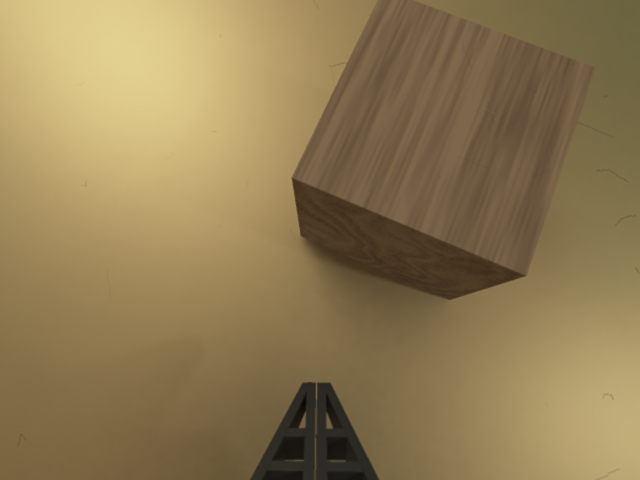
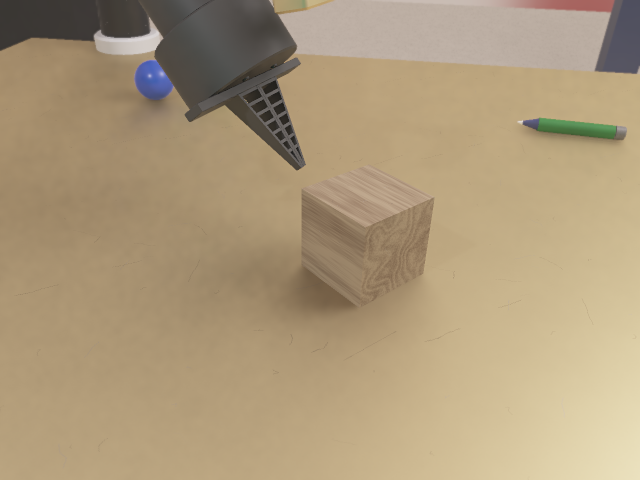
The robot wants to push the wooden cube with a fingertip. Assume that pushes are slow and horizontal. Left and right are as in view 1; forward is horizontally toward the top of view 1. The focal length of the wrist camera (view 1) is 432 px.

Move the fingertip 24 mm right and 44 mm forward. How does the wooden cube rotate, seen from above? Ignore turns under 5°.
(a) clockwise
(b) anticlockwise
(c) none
c
